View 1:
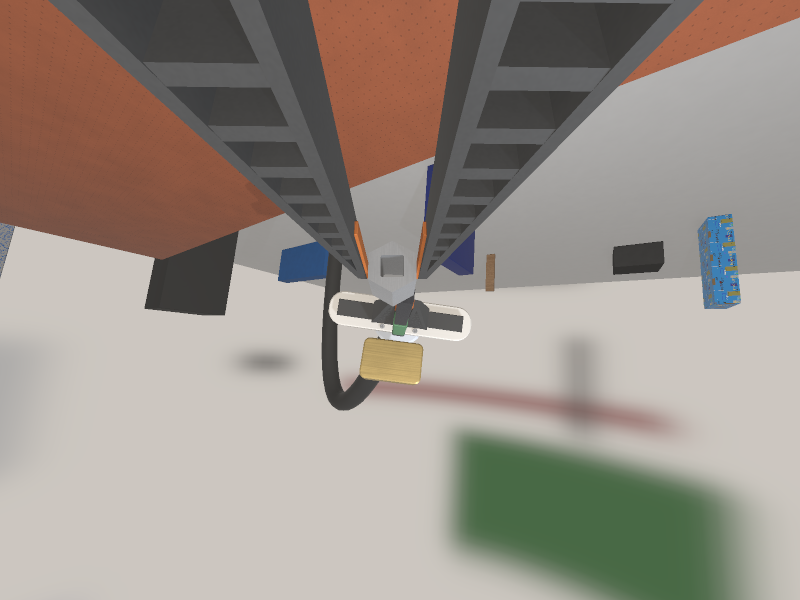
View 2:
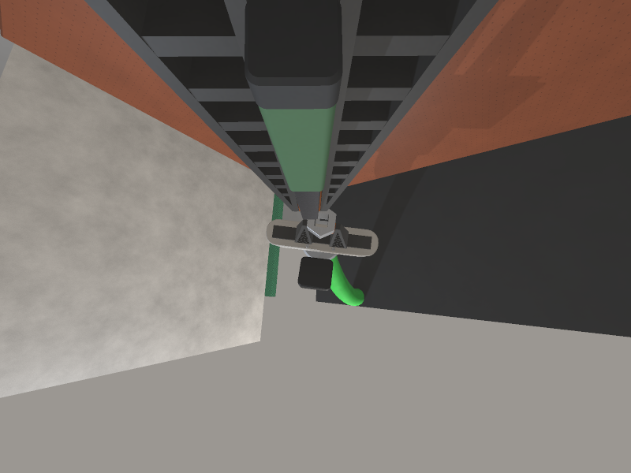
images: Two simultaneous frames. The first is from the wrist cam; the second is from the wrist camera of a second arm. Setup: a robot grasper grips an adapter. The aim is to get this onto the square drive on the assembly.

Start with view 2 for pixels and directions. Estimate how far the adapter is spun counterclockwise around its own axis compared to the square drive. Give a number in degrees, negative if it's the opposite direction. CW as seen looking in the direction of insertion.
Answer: 8

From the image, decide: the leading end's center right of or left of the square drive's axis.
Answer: Right

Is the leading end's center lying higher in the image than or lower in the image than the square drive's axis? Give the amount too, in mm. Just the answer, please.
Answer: 1.9 mm lower

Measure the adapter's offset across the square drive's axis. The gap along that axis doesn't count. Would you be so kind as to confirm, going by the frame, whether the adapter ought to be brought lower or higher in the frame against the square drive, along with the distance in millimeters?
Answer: Higher, 1.9 mm

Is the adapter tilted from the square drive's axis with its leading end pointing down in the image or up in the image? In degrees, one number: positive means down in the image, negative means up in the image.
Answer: -1

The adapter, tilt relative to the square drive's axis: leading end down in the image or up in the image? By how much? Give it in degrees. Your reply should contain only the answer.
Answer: 1 deg up

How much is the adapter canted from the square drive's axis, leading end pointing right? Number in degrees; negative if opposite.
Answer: -2

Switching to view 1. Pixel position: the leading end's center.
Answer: [393, 284]

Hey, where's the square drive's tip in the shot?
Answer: [406, 295]

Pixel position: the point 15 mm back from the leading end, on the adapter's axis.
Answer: [392, 272]

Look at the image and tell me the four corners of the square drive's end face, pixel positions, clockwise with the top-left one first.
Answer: [399, 286], [415, 288], [413, 304], [396, 301]

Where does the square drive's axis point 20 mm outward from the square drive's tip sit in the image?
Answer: [408, 283]

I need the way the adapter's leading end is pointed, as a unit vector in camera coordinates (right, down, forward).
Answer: [-0.01, 0.26, 0.97]

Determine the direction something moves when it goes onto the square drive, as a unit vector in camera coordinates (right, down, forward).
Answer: [-0.05, 0.27, 0.96]

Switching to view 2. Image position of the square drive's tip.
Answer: [310, 211]

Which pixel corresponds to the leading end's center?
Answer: [321, 220]

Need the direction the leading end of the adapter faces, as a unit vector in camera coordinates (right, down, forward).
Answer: [-0.03, -0.08, -1.00]

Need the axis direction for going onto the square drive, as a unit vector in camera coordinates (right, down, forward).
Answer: [0.01, -0.06, -1.00]

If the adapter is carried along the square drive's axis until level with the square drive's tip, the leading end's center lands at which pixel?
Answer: [322, 214]

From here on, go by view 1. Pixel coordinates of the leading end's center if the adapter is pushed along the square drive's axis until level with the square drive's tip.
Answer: [392, 296]
